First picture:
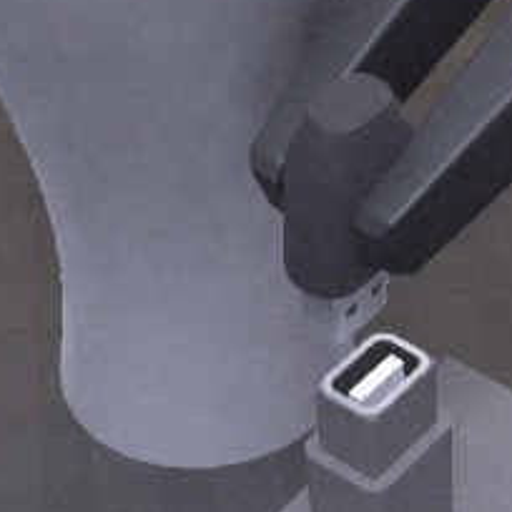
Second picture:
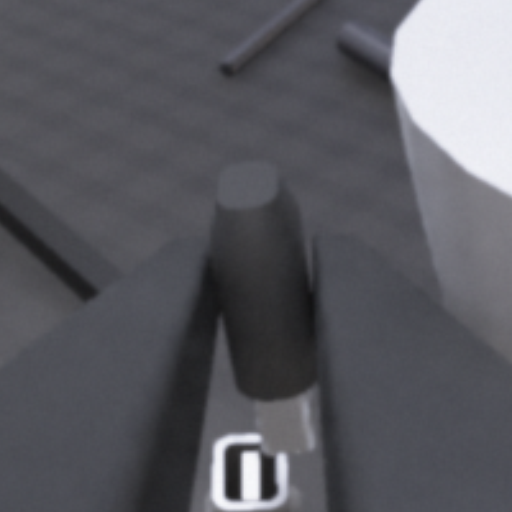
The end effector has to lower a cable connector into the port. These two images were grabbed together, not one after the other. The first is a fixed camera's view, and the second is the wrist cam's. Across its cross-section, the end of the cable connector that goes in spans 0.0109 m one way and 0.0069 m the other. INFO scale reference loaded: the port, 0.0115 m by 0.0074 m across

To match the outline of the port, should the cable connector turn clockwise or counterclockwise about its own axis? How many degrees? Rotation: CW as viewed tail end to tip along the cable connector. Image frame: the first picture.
1° counterclockwise
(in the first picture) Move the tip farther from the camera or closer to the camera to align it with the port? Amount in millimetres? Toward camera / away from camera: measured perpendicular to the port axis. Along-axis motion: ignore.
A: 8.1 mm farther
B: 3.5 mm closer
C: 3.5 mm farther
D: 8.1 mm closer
B
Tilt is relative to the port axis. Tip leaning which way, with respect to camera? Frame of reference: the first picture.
Away from the camera.
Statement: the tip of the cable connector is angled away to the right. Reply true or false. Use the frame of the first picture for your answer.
false
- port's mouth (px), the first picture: [376, 373]
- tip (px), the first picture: [342, 313]
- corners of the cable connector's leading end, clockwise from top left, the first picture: [294, 323], [349, 276], [389, 303], [334, 351]
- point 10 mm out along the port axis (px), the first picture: [373, 319]
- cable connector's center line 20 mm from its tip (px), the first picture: [346, 205]
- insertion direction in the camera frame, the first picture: [0.04, 0.68, 0.73]
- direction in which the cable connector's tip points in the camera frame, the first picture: [-0.04, 0.62, 0.78]
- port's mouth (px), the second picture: [250, 471]
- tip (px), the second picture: [288, 425]
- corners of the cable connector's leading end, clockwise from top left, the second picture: [262, 401], [313, 396], [315, 452], [261, 457]
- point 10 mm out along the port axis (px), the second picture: [247, 416]
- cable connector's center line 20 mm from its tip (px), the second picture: [267, 303]
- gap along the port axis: 8.0 mm
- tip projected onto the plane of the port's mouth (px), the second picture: [289, 469]
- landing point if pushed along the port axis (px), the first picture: [344, 355]
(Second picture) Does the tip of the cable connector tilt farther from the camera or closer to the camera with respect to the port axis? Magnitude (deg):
1° closer
